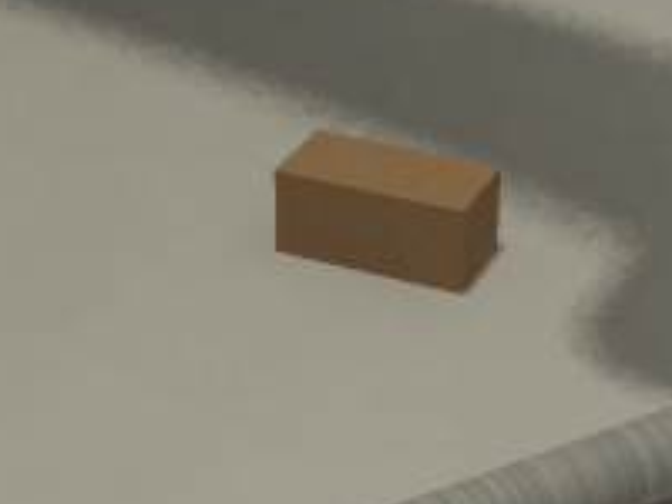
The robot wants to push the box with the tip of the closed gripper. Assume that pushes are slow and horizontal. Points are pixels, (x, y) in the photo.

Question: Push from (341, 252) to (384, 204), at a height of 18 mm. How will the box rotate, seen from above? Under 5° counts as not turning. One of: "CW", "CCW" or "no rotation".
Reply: no rotation
